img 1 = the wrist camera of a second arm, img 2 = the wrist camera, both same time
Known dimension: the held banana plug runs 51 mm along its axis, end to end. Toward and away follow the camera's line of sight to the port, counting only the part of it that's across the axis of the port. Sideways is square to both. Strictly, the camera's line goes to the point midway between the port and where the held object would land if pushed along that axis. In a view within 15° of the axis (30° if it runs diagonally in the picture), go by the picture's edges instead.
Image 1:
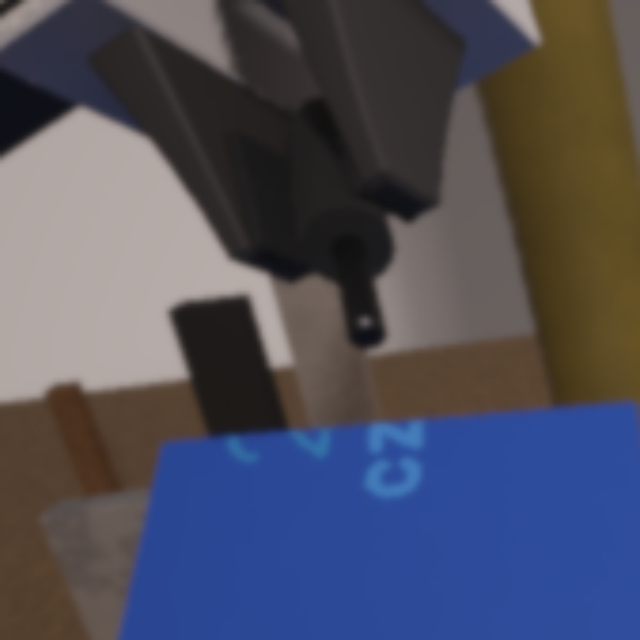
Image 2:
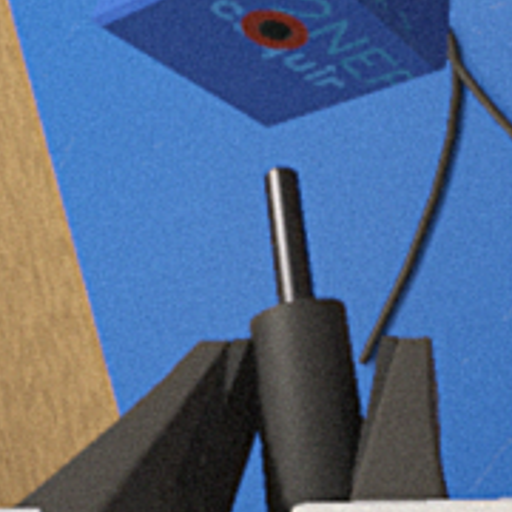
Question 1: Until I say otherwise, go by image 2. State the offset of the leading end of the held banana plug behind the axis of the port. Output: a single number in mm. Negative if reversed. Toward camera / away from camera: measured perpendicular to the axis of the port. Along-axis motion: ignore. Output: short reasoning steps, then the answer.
Image 2: leading end at [280, 171], port at [275, 30]
Image 1: leading end at [367, 337], port at [405, 507]
Let g be the gap along the axis, d the offset away from image 2's camera, and s the offset to the right in image 2
s ≈ 4.1 mm
In image 2 it looks 16.5 mm out along the axis: 0.8 g + 0.59 d - 0.01 s = 16.5
In image 1 it looks -4.4 mm across the axis (right is positive): 0.9 d - 0.43 s = -4.4
Solving: g = 22.8 mm, d = -2.9 mm
Final answer: -2.9
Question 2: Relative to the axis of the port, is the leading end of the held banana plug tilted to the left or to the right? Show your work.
Leading end at [280, 171]
30 mm back along its center line: [312, 428]
If it were straight, that would be at [229, 439]
The difference has a component of 79.4 px to the right
At about 10.46 px/mm, that's 79.4 / 10.46 = 7.6 mm
Its rear end leans asin(7.6 / 30) = 15° that way, so its leading end points to the left
Final answer: Left
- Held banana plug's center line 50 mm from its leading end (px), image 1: [323, 126]
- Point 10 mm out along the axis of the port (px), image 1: [409, 421]
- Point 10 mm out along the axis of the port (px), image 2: [262, 90]
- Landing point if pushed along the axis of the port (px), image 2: [308, 24]
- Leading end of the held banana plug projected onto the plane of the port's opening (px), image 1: [352, 520]
